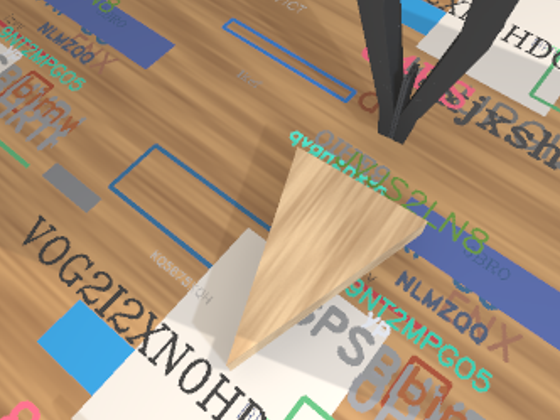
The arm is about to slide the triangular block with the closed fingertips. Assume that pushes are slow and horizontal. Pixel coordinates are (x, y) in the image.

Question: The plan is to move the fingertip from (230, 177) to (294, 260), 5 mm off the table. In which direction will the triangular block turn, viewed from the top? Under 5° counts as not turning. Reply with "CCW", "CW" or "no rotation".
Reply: CCW

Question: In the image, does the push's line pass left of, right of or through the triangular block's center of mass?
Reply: Left of it

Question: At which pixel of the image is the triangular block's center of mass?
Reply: (320, 243)

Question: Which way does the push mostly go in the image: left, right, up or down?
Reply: down
